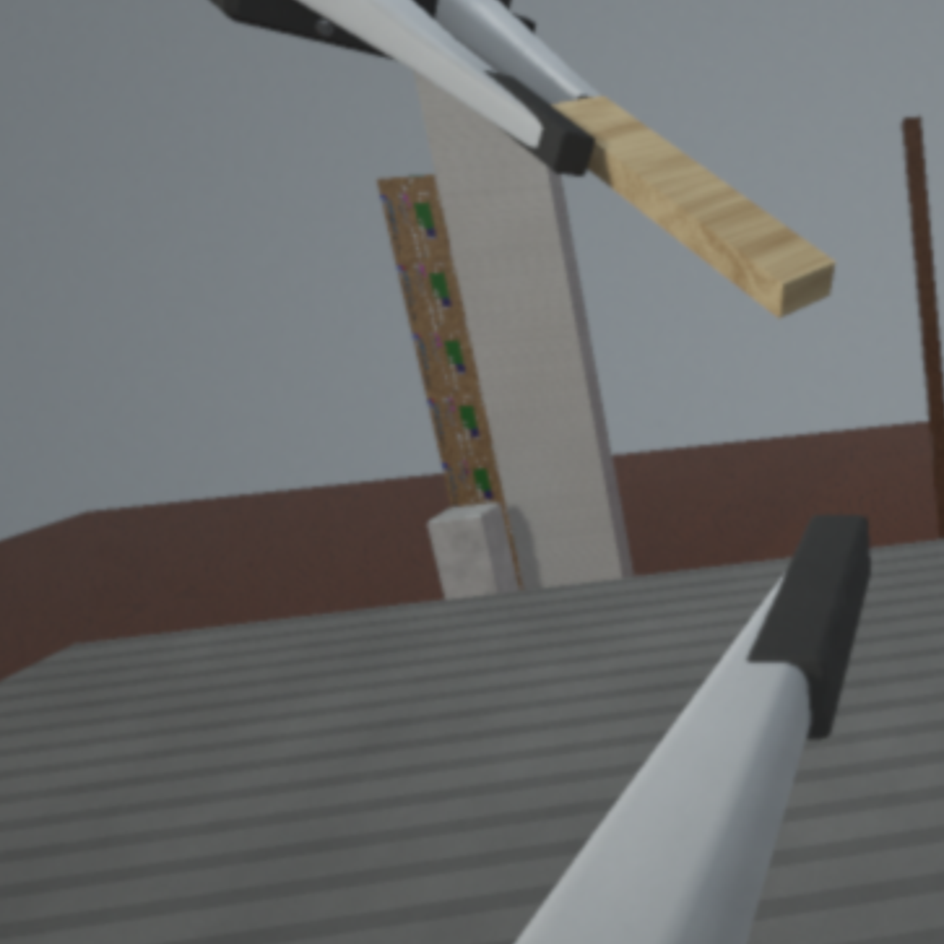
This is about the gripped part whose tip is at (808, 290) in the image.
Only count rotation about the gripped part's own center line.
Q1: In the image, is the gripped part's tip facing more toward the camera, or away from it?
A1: toward
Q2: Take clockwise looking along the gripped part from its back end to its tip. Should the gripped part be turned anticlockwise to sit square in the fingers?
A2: yes
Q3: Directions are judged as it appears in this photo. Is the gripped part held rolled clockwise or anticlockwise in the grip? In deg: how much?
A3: 22° anticlockwise
